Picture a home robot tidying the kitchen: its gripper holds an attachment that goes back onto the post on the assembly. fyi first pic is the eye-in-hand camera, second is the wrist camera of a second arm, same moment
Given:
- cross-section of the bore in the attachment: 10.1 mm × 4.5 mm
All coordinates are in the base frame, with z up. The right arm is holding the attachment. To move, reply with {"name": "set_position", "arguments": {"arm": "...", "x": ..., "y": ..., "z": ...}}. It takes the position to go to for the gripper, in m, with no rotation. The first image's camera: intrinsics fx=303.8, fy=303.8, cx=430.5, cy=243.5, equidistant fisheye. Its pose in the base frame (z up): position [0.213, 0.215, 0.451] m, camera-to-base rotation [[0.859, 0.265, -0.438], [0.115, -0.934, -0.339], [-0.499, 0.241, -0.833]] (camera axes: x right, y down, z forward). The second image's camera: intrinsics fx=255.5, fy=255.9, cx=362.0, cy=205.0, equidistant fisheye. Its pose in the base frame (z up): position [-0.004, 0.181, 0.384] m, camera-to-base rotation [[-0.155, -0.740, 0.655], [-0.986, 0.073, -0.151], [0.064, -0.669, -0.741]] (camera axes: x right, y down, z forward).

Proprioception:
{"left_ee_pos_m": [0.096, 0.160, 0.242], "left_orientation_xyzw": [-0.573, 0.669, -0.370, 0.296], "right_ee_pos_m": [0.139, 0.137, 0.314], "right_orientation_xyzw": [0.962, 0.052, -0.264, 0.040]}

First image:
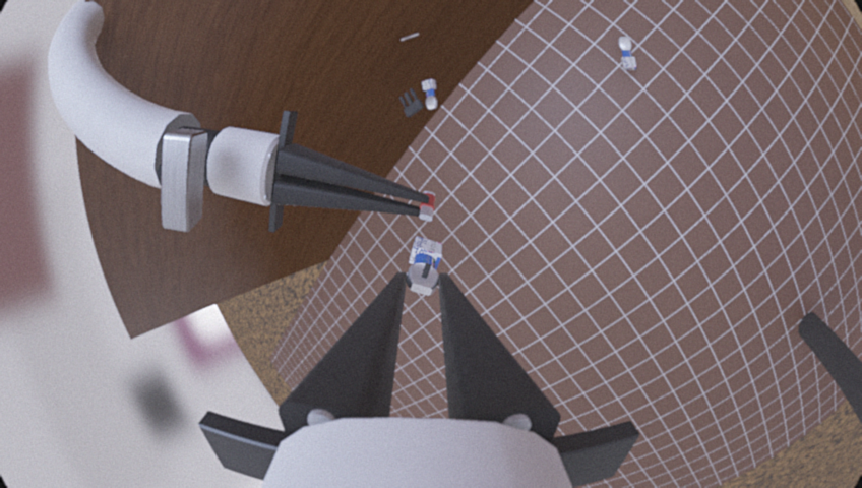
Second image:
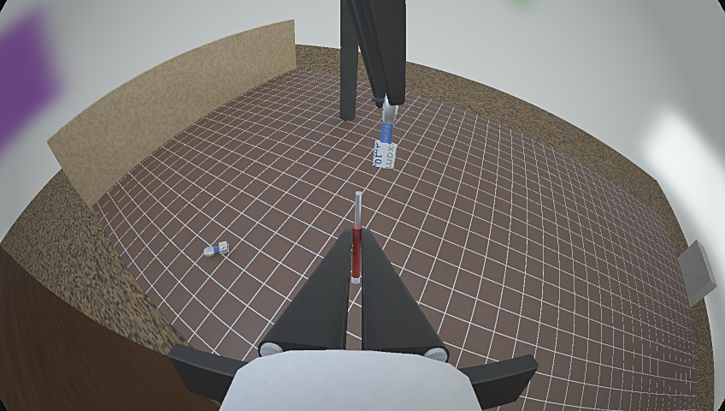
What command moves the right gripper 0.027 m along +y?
{"name": "set_position", "arguments": {"arm": "right", "x": 0.139, "y": 0.164, "z": 0.314}}
